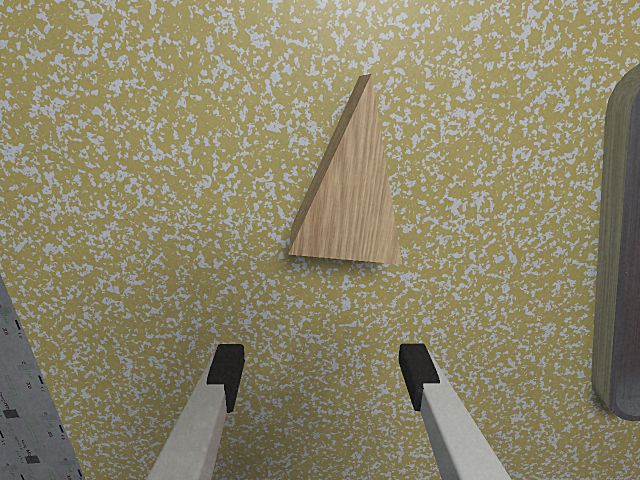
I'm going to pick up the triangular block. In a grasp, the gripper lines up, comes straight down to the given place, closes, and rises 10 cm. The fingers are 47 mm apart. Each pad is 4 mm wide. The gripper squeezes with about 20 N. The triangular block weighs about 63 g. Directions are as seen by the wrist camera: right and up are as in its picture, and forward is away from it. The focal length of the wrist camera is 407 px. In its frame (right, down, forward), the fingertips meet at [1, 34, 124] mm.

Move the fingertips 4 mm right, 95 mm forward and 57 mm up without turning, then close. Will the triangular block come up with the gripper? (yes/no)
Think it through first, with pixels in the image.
Open fingertips: [284, 198] and [371, 199]
Their height above the table: 13 mm
Way in: a finger hits the triangular block at [393, 209].
Answer: no

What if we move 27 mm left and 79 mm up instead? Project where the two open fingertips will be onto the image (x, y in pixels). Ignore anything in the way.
[156, 92] and [311, 94]

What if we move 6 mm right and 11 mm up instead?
[265, 317] and [419, 317]

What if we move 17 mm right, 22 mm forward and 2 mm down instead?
[304, 341] and [435, 341]

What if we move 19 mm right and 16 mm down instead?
[305, 406] and [459, 405]

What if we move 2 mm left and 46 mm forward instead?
[261, 322] and [373, 322]

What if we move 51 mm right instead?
[413, 353] and [566, 352]
